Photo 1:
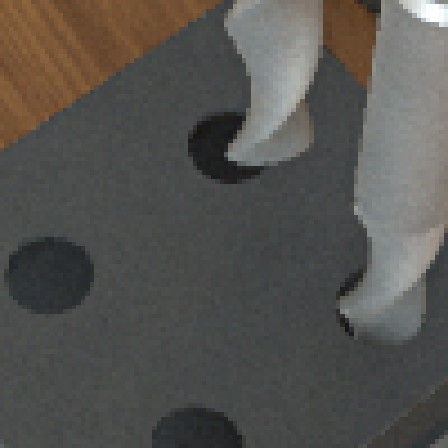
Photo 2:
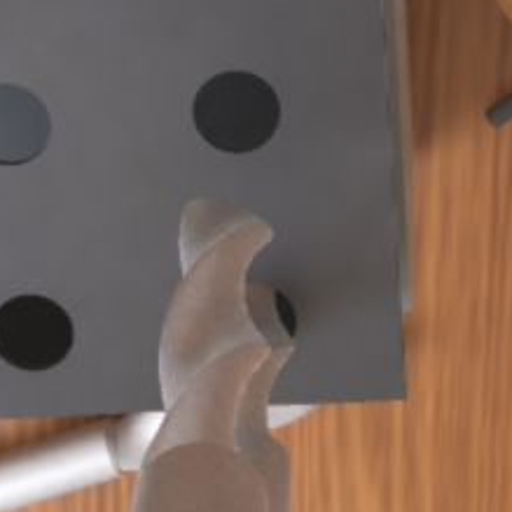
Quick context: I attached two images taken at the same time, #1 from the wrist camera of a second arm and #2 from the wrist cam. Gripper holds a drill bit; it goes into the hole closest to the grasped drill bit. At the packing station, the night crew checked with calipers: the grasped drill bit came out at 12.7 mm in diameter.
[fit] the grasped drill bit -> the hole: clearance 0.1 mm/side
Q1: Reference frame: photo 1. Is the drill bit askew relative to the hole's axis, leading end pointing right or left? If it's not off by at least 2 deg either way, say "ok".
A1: ok

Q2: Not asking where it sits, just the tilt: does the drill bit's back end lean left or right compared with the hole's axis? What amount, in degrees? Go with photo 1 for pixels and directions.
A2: Left, 0.9 deg

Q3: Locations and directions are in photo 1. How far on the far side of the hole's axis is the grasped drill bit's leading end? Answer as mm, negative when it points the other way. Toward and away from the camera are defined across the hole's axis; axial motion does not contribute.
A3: -8.3

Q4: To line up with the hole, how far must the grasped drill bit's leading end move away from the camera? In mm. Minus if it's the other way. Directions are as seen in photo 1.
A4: 8.3

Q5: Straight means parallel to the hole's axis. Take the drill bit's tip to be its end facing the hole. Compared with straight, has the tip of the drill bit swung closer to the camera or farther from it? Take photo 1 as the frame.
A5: closer

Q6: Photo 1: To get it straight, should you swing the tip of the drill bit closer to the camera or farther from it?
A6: farther
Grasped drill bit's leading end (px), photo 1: (270, 145)
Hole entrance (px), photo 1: (231, 145)
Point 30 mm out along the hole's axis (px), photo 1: (233, 39)
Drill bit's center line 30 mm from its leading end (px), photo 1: (274, 21)
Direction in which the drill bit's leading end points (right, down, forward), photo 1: [-0.04, 0.59, 0.81]
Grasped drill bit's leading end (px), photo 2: (227, 222)
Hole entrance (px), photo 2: (236, 112)
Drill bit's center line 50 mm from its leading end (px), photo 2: (208, 418)
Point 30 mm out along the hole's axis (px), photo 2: (223, 202)
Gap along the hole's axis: 15.3 mm
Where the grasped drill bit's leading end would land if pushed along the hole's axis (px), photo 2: (233, 175)
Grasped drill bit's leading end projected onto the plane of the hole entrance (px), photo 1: (267, 195)
